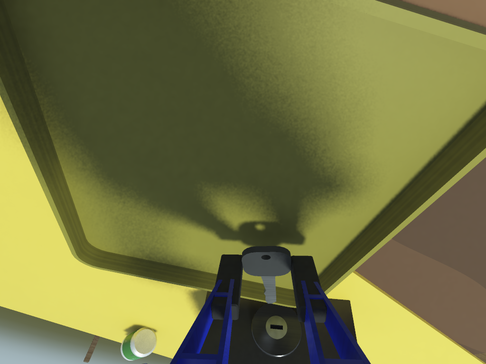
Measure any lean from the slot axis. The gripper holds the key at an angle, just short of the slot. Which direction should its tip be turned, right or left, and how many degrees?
Left, 3 degrees
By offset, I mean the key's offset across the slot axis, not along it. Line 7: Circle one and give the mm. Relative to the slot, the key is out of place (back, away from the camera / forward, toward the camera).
Back, away from the camera, 4.0 mm
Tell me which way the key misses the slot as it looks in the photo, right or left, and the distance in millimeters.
Left, 5.0 millimeters
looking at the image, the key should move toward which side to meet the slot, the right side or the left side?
the right side
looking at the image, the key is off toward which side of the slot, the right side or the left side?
the left side
